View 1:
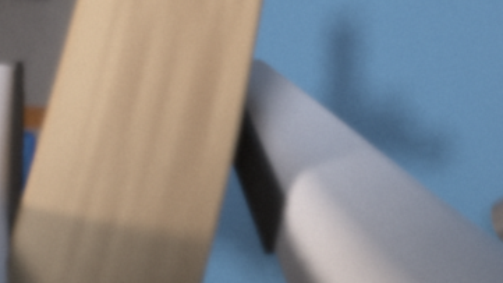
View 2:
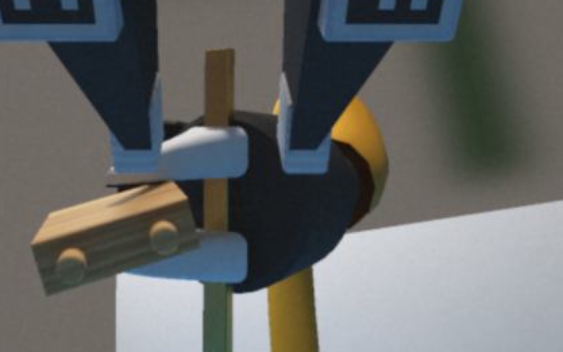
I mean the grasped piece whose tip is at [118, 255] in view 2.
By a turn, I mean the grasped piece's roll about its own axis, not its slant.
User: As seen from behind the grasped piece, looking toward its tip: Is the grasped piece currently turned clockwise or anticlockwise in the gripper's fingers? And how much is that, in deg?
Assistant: clockwise, 16°
